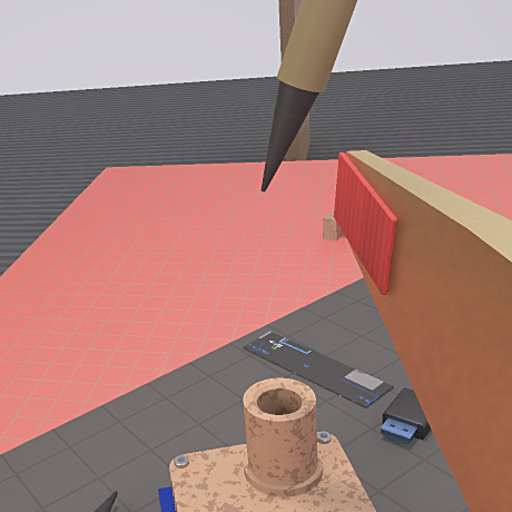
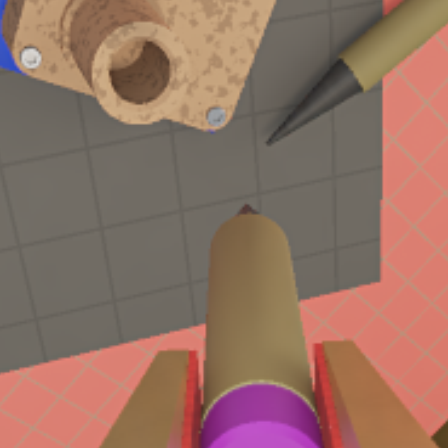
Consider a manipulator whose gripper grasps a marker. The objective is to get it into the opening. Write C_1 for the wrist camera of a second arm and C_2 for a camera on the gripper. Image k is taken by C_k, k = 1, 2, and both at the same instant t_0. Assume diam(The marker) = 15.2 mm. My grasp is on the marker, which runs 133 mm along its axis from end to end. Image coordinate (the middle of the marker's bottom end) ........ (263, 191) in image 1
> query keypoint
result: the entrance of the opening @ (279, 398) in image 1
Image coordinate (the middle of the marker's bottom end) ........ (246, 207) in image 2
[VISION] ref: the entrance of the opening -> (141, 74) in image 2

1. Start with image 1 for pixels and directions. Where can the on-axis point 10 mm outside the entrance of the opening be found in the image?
(277, 377)
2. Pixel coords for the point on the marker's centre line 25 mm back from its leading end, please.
(288, 119)
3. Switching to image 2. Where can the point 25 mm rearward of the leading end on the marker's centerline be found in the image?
(248, 237)
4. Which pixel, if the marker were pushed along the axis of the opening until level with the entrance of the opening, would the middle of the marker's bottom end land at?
(148, 73)
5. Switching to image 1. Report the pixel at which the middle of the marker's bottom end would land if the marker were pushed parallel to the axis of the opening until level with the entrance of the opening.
(275, 400)
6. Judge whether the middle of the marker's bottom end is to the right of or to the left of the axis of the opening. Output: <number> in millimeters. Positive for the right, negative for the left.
-1.5
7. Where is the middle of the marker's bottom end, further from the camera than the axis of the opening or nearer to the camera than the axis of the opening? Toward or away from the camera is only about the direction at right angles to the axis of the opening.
Nearer
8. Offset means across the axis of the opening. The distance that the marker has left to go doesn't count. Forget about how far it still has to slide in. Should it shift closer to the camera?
No
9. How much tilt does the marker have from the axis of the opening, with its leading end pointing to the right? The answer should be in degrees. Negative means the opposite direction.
-21.3
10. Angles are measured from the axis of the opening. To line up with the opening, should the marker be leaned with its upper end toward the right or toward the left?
Its upper end should be leaned toward the left.
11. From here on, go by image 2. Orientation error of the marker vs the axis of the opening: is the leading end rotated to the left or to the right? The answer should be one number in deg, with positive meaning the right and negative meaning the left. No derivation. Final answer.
17.0
